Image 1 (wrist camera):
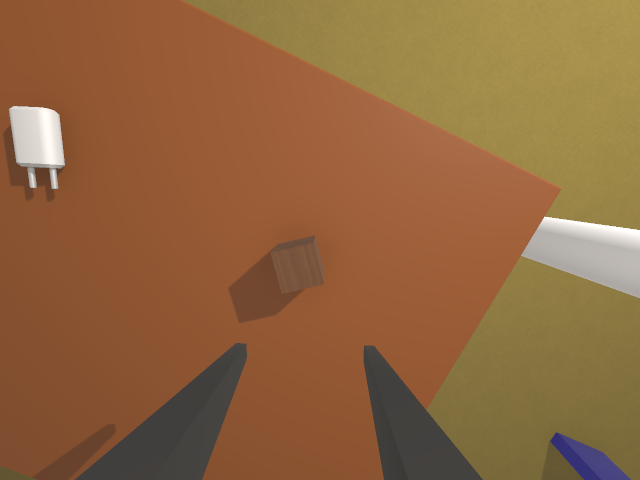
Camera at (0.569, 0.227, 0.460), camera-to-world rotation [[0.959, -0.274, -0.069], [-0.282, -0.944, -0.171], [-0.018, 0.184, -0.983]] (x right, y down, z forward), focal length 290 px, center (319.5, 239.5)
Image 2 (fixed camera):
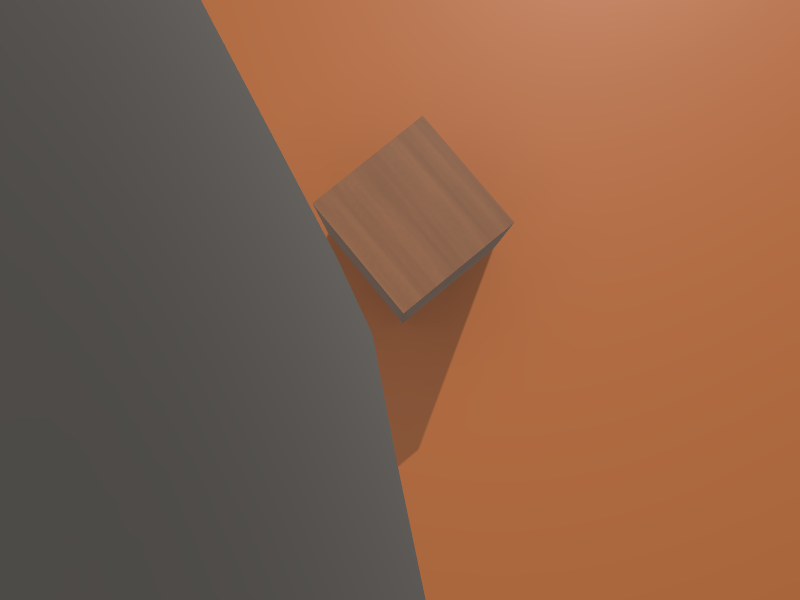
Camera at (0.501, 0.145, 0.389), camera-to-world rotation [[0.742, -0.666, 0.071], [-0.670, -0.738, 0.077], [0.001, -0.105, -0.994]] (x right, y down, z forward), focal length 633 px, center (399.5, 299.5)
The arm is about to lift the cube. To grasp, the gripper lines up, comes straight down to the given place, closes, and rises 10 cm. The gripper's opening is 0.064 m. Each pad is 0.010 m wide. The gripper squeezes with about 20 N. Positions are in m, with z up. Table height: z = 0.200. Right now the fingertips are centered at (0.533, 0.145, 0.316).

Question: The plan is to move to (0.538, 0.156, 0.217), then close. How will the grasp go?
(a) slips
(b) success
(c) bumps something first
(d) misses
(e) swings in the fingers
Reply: b

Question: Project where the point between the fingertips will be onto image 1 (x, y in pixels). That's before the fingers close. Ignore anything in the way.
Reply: (313, 275)

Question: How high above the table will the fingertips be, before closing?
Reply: 0.017 m

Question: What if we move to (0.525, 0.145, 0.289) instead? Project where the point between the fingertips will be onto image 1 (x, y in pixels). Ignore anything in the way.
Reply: (295, 330)

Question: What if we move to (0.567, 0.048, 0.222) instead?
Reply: (377, 378)

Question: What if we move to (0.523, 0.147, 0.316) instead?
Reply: (285, 352)

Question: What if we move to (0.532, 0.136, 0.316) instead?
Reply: (306, 365)

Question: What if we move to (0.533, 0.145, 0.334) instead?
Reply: (302, 372)

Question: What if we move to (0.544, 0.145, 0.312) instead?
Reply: (323, 343)

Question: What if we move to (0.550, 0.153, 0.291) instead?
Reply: (328, 311)
